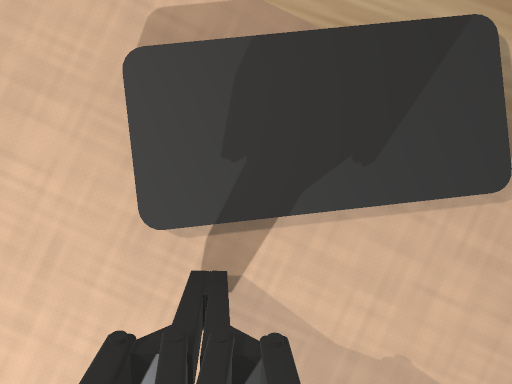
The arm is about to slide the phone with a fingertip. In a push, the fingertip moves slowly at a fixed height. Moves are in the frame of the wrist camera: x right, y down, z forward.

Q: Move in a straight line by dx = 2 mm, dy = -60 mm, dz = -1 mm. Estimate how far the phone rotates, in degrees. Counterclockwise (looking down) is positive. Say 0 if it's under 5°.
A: -26

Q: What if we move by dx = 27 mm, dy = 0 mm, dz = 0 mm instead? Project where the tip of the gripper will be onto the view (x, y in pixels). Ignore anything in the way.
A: (281, 287)

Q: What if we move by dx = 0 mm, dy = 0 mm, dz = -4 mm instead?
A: (207, 290)
